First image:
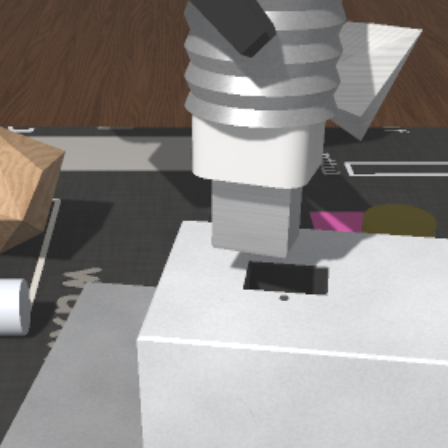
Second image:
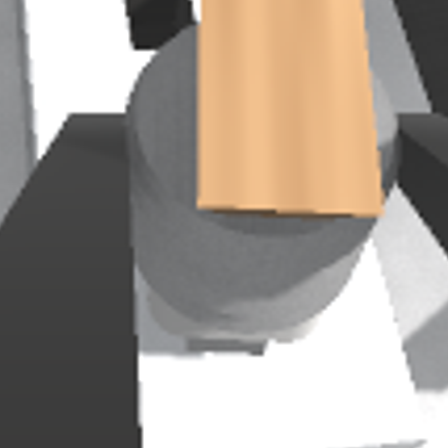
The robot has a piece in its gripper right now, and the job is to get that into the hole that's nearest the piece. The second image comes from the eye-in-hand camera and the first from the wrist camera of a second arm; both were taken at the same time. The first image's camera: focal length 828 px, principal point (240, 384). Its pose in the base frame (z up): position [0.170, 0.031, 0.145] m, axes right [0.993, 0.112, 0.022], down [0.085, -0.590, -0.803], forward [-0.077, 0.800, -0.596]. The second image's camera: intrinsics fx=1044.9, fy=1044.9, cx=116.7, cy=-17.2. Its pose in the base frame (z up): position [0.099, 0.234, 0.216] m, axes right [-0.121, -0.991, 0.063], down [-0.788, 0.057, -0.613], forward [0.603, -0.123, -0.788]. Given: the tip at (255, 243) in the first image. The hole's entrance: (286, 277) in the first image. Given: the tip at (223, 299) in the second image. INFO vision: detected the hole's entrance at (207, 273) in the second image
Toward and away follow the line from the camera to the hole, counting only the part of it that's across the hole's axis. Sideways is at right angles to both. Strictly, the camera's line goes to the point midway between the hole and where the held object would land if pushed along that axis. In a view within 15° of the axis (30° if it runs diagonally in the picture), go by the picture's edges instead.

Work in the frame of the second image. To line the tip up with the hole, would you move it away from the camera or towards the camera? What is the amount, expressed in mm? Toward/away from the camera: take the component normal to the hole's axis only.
Away, 6.6 mm
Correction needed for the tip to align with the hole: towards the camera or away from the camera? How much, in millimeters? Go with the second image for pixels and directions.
Away, 6.6 mm
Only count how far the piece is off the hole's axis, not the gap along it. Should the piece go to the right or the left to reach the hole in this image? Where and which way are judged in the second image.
The left
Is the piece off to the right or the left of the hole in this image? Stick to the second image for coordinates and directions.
The right
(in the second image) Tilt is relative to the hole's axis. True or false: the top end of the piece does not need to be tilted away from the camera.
False
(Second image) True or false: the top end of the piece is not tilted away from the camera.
True
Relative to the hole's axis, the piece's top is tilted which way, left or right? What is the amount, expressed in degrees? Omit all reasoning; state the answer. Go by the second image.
Left, 3 degrees
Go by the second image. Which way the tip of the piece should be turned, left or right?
It should be turned to the left.
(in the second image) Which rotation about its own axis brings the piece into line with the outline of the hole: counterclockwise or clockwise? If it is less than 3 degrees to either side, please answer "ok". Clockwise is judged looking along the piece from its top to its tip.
Counterclockwise
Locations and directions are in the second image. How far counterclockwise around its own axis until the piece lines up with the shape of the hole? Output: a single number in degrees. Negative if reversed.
+10
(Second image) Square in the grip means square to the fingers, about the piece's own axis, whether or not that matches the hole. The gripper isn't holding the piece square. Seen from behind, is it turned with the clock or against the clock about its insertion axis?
It's turned with the clock.
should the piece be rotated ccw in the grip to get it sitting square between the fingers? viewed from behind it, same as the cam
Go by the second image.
yes
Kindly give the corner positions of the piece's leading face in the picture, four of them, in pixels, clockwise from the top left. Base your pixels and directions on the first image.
(228, 229), (296, 239), (284, 258), (213, 247)
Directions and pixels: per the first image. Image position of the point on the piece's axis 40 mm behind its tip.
(263, 57)
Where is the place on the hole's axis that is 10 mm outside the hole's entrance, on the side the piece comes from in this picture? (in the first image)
(289, 238)
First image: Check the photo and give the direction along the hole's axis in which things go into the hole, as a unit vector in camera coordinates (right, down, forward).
[-0.02, 0.80, 0.60]
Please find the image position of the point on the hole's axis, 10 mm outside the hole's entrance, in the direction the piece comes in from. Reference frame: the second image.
(215, 249)
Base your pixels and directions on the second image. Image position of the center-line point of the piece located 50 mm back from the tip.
(257, 143)
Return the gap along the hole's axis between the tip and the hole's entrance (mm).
8.3 mm
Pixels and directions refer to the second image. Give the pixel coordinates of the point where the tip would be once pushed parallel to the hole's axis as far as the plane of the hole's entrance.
(216, 318)
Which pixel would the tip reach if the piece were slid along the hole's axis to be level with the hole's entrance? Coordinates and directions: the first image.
(254, 275)
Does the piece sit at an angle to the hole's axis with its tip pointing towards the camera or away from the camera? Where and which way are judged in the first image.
Towards
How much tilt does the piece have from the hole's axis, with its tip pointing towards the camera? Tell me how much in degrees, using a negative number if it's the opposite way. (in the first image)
+4
